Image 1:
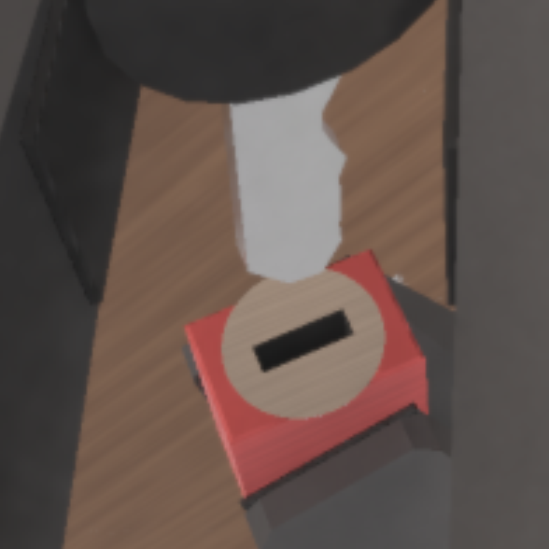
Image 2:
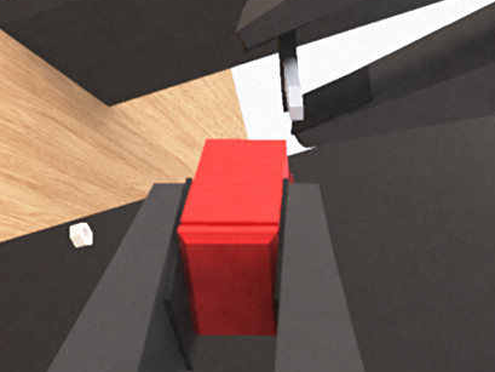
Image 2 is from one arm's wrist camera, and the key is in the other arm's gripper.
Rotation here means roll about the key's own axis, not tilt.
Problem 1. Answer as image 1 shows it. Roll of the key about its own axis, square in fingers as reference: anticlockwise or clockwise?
Anticlockwise

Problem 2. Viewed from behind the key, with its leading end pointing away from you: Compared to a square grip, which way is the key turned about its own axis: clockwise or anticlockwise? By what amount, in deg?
Anticlockwise, 25.0 deg

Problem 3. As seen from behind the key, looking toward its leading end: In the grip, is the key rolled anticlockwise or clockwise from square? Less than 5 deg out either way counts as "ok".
Anticlockwise

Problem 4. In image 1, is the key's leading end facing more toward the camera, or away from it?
Away
